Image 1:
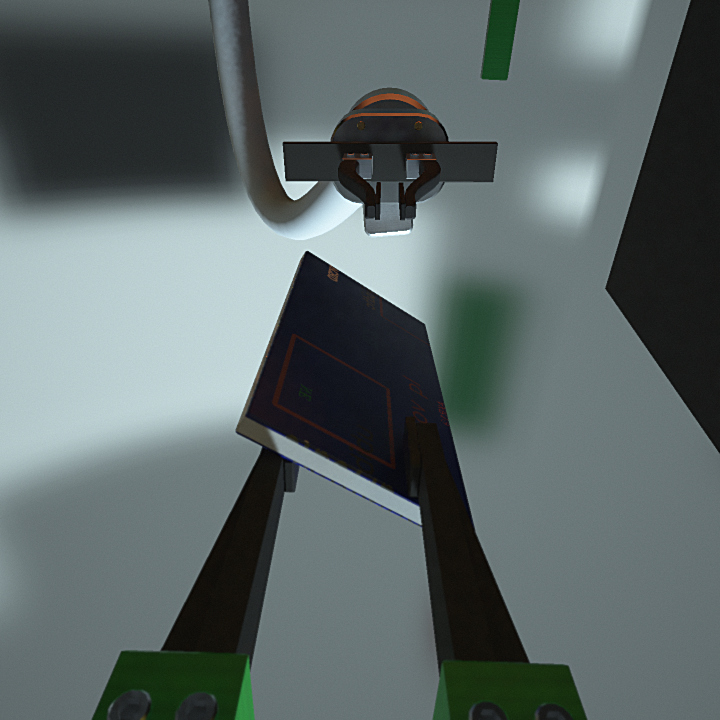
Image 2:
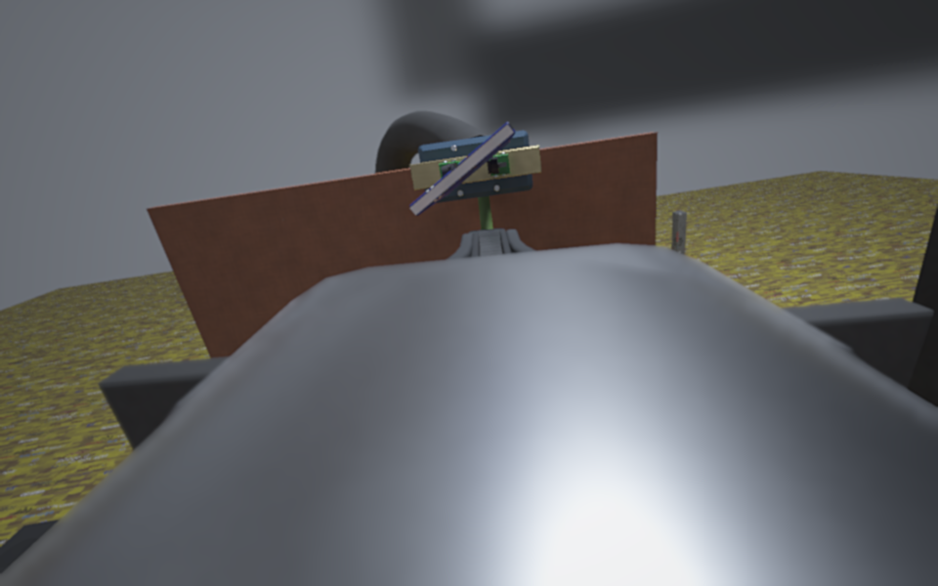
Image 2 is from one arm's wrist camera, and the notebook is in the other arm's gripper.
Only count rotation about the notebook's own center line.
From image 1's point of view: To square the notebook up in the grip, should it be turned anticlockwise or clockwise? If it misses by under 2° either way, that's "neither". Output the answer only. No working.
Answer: anticlockwise

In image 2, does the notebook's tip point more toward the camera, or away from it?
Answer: toward

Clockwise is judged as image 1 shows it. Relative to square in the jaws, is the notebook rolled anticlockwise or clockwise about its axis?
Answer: clockwise

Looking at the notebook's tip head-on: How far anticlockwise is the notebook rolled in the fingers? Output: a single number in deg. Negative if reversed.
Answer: +31
